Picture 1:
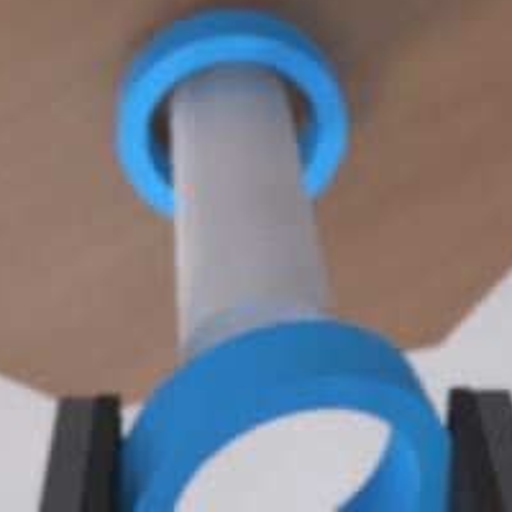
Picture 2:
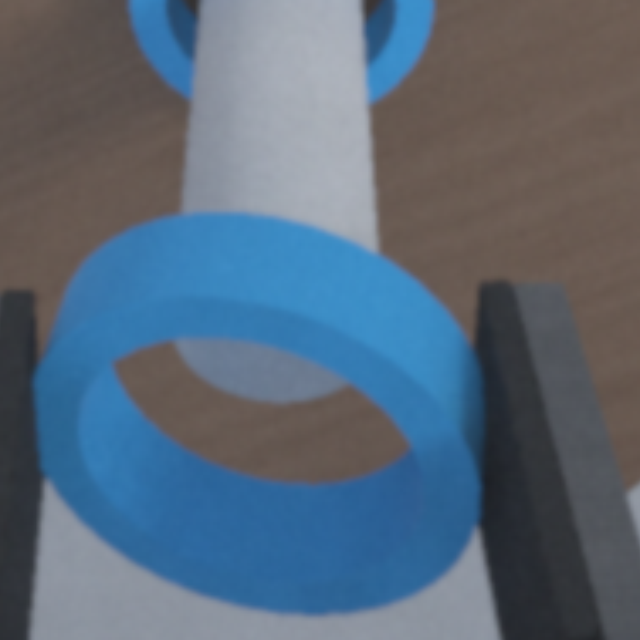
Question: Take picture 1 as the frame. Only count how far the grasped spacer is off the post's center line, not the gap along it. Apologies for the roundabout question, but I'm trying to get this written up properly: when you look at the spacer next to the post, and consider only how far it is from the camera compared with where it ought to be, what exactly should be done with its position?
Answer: Move it closer to the camera

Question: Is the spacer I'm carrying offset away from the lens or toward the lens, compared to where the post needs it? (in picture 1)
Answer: It's offset away from the lens.

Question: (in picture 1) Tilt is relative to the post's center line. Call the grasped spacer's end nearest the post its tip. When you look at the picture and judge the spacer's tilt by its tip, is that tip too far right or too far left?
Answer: The tip is too far left.

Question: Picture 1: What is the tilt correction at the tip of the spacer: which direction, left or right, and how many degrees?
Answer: Right, 9°
